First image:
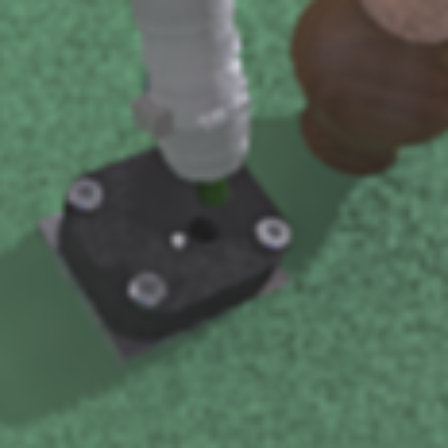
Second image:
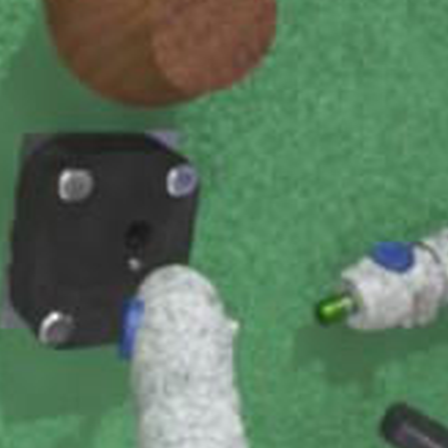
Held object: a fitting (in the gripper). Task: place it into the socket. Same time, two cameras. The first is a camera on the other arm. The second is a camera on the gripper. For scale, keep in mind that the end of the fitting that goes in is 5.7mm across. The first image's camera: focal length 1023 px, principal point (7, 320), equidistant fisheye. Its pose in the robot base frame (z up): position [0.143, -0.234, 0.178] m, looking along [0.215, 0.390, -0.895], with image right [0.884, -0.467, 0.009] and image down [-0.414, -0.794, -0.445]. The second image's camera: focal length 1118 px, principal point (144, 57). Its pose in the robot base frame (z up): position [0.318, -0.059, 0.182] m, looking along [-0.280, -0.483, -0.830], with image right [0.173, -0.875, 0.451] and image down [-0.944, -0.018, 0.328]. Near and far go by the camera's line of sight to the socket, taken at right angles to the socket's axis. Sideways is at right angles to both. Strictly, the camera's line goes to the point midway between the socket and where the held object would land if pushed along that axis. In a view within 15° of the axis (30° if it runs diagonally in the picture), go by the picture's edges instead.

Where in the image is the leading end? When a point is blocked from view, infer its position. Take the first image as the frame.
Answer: (213, 197)

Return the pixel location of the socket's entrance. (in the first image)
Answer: (203, 230)

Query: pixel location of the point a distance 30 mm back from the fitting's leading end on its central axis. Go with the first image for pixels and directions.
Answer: (190, 53)

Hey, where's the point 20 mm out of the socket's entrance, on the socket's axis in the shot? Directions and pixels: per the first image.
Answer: (230, 167)

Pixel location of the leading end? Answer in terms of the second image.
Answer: (171, 271)

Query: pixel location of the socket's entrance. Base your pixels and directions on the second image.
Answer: (139, 235)

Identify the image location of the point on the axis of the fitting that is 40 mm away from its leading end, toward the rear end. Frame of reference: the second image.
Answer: (186, 410)

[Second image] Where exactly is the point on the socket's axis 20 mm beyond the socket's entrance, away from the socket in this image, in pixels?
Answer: (190, 278)

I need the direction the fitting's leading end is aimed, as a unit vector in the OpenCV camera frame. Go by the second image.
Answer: [-0.03, -0.35, 0.94]

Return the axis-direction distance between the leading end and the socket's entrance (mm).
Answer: 13 mm

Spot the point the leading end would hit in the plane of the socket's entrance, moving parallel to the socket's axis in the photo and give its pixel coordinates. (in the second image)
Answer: (140, 244)

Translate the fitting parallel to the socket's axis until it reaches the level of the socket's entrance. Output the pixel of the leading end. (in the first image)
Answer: (197, 236)

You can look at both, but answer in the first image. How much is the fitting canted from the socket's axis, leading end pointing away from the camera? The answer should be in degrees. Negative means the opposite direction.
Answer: -9

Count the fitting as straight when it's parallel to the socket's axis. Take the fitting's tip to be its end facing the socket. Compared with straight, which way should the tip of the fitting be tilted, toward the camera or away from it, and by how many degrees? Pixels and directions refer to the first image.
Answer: Away from the camera, 9°

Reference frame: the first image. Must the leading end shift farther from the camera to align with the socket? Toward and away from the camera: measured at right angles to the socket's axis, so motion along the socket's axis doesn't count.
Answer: yes

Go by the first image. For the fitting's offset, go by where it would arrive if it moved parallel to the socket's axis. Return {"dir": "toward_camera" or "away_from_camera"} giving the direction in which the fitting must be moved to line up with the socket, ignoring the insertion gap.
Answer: {"dir": "away_from_camera"}
